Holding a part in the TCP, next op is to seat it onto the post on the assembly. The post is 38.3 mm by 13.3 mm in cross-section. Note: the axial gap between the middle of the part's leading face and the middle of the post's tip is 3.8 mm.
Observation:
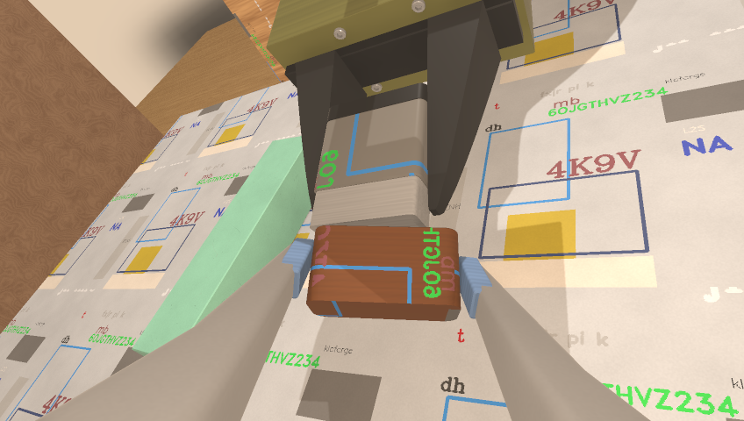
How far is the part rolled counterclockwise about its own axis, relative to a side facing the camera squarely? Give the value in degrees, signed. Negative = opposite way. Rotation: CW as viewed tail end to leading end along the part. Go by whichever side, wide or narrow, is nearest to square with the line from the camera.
3

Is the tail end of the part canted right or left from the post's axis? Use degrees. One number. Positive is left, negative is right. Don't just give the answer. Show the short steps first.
Leading end at (386, 238)
20 mm back along its center line: (383, 301)
If it were straight, that would be at (379, 301)
The difference has a component of 3.7 px right
At about 3.43 px/mm, that's 3.7 / 3.43 = 1.1 mm
Its tail end leans asin(1.1 / 20) = 3° that way, so its leading end points left
So: -3

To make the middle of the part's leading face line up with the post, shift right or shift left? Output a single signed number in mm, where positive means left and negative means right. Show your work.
Leading end at (386, 238), post at (367, 229)
Gap along the axis ≈ 3.8 mm
Pushed straight on, it lands at (387, 227)
Its miss has a component of 19.8 px right
Scale that way ≈ 3.13 px/mm
Offset = 19.8 / 3.13 = 6.3 mm
So: 6.3

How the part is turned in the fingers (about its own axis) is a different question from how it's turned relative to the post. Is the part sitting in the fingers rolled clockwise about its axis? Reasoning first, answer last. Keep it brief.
Across its leading end, its midline runs from (318, 236) to (456, 240)
Square in the fingers, that would run from (317, 233) to (454, 243)
So it's rolled about 7° counterclockwise
So: no

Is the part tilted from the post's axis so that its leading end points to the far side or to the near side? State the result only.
far side

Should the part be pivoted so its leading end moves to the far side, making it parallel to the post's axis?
no

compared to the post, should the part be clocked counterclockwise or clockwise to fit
counterclockwise

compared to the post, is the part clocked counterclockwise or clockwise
clockwise

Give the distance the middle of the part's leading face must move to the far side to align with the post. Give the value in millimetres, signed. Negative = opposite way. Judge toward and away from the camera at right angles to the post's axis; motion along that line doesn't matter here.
3.2

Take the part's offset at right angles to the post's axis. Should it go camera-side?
No.

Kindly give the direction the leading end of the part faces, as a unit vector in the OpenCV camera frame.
[0.05, -0.88, 0.46]
